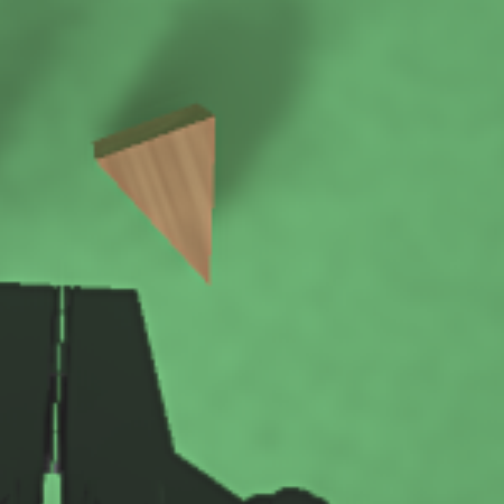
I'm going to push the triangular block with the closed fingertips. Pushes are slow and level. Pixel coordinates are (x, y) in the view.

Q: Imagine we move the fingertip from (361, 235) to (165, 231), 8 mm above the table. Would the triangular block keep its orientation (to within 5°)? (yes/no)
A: no
